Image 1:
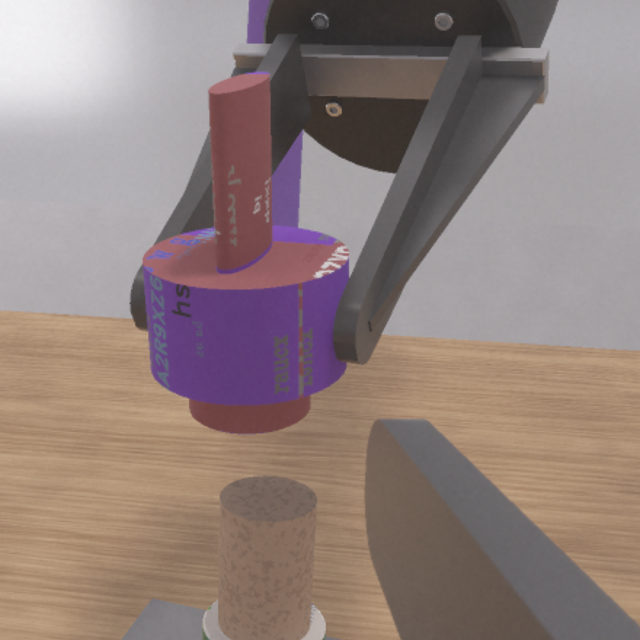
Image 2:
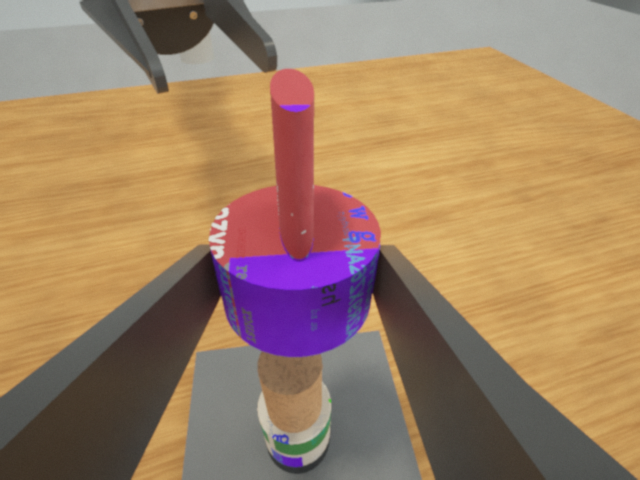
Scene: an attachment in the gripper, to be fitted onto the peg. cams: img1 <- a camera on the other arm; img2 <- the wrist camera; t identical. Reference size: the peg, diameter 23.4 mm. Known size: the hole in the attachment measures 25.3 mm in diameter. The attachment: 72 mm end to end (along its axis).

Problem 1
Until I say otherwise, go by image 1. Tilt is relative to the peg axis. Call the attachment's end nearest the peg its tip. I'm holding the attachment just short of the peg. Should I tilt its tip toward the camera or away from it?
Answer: Toward the camera.
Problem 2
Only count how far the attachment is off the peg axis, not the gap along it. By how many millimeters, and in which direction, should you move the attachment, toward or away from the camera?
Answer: 1 mm away from the camera
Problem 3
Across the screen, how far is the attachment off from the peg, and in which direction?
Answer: 5 mm to the left
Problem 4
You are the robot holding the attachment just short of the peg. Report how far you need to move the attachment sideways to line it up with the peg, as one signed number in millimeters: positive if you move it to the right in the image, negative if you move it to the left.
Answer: +5 mm
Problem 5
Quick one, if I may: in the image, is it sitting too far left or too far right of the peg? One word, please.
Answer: left
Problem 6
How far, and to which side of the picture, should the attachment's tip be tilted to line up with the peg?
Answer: 2.7° to the left
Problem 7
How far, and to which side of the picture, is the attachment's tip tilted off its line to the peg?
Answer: 2.7° to the right
